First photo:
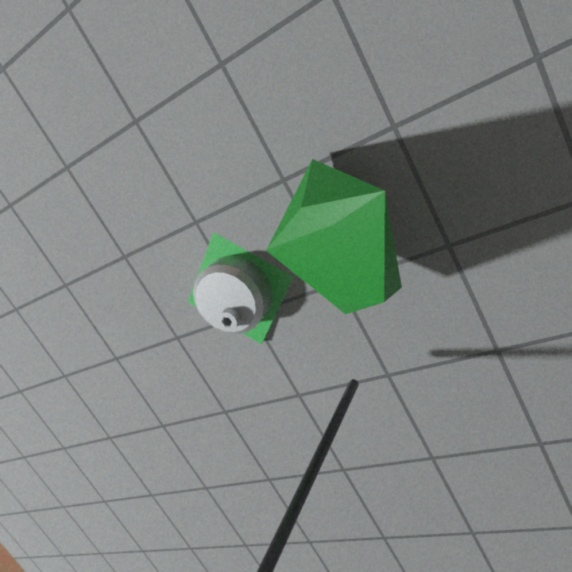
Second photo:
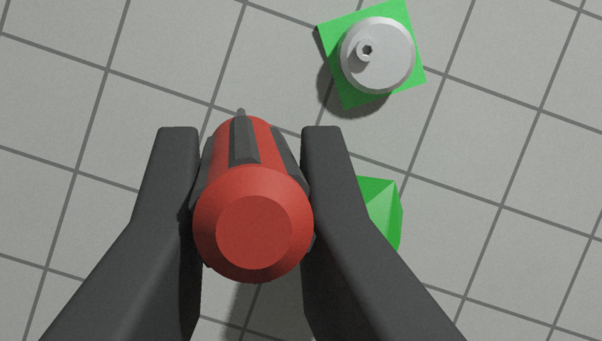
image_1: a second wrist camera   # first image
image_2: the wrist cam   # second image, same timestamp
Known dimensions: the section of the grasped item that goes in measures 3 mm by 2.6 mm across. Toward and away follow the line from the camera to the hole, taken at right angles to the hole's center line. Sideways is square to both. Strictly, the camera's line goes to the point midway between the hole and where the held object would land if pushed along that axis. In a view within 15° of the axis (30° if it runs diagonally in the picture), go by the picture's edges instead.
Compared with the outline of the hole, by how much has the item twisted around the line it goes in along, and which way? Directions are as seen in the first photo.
Clockwise, 19°.

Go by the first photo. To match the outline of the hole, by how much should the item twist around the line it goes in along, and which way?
Anticlockwise, 19°.

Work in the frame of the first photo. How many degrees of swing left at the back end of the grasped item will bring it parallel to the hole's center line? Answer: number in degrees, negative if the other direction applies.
-1

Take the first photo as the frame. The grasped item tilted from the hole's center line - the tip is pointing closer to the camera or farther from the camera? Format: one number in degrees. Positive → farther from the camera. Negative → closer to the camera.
-2

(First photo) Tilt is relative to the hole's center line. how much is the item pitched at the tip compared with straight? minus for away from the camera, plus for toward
+2°
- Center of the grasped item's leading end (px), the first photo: (354, 382)
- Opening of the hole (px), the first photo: (227, 322)
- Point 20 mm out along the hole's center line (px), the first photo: (197, 353)
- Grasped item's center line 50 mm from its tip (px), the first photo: (296, 504)
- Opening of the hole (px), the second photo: (367, 50)
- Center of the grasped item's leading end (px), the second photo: (241, 112)
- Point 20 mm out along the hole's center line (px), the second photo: (380, 55)
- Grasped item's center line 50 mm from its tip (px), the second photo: (243, 134)
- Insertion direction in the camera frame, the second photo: [-0.09, -0.24, 0.97]
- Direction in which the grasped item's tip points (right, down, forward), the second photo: [-0.10, -0.20, 0.98]
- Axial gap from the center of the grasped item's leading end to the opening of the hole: 2 mm
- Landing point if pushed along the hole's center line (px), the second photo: (241, 111)
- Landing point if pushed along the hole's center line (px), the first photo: (355, 379)

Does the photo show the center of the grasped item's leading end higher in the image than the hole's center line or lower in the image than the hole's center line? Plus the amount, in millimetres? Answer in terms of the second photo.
Lower, 19 mm

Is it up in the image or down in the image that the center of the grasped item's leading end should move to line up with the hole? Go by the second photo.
Up
